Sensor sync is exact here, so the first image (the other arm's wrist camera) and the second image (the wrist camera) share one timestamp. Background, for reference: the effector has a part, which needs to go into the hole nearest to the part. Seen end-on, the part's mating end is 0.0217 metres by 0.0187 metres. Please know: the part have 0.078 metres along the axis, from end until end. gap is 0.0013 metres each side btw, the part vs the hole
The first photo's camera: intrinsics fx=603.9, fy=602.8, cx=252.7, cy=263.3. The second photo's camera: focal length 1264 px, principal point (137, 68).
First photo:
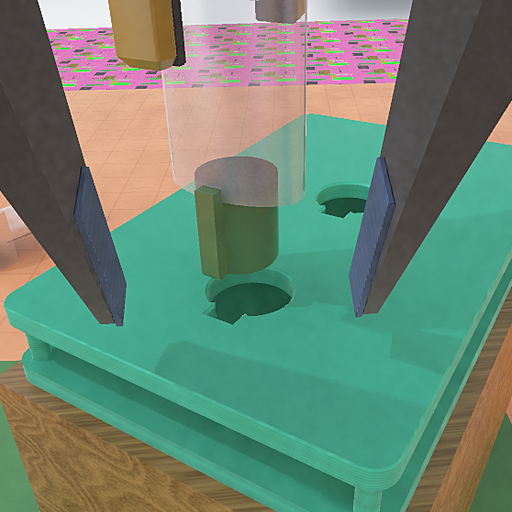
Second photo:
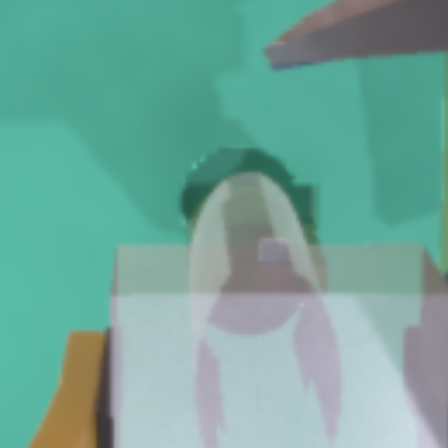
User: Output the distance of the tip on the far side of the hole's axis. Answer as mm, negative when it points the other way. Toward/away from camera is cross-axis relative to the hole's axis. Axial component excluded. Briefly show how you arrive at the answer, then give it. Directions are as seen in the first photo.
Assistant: The first photo: tip at (240, 254), hole at (250, 288)
The second photo: tip at (240, 236), hole at (240, 205)
Let g be the gap along the axis, d the offset away from the first photo's camera, and s the offset to the right in the first photo
s ≈ -2.1 mm
In the first photo it looks 8.4 mm out along the axis: 0.82 g + 0.57 d = 8.4
In the second photo it looks -0.9 mm across the axis (right is positive): -0.92 d - 0.4 s = -0.9
Solving: g = 8.9 mm, d = 1.9 mm
So: 1.9

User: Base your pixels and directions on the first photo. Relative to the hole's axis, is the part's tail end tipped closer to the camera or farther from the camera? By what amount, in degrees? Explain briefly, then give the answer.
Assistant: Tip at (240, 254)
50 mm back along its center line: (228, 40)
If it were straight, that would be at (228, 40)
The difference has a component of 0.1 px farther from the camera
At about 1.09 px/mm, that's 0.1 / 1.09 = 0.1 mm
Its tail end leans asin(0.1 / 50) = 0° that way
So: 0°

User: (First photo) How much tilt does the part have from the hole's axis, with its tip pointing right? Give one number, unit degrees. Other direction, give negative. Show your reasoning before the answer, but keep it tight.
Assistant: Tip at (240, 254)
50 mm back along its center line: (228, 40)
If it were straight, that would be at (228, 40)
The difference has a component of 0.3 px right
At about 5.02 px/mm, that's 0.3 / 5.02 = 0.1 mm
Its tail end leans asin(0.1 / 50) = 0° that way
So: 0
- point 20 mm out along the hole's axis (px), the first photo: (247, 217)
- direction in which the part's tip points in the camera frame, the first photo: [0.03, 0.85, 0.53]
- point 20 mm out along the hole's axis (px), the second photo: (247, 241)
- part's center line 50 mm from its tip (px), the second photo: (262, 353)
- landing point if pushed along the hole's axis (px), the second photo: (237, 220)
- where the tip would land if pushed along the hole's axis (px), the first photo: (242, 284)

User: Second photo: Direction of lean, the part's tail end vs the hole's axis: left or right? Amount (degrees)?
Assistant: 0°
